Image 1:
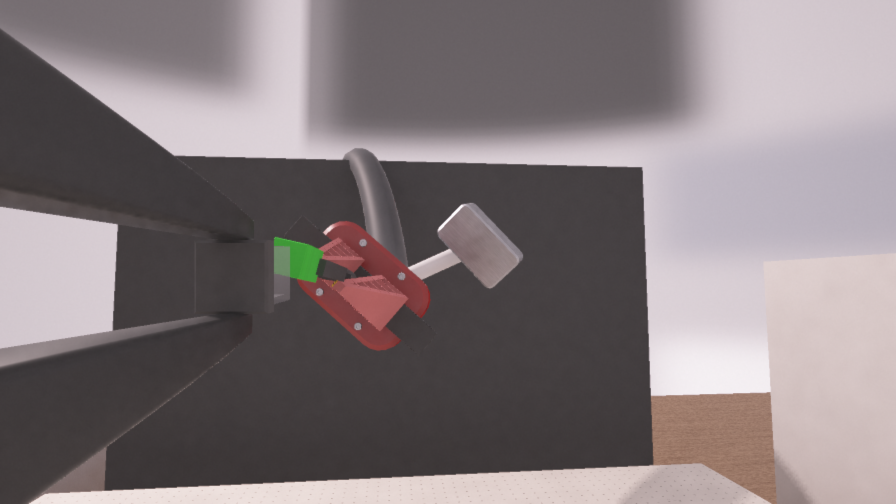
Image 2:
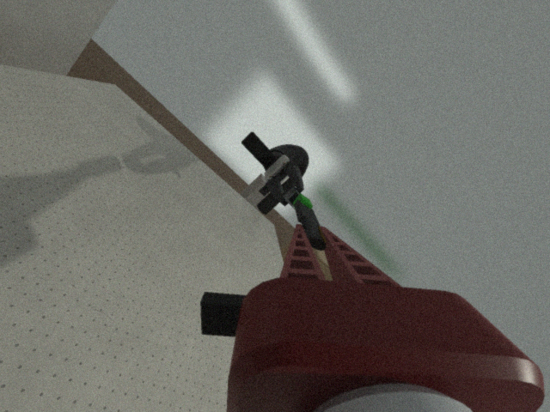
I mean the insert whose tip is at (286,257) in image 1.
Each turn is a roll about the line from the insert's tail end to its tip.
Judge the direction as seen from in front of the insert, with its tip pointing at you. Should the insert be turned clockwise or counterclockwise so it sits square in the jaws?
clockwise

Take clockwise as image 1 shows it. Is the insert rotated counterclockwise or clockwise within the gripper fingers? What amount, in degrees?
counterclockwise, 27.9°
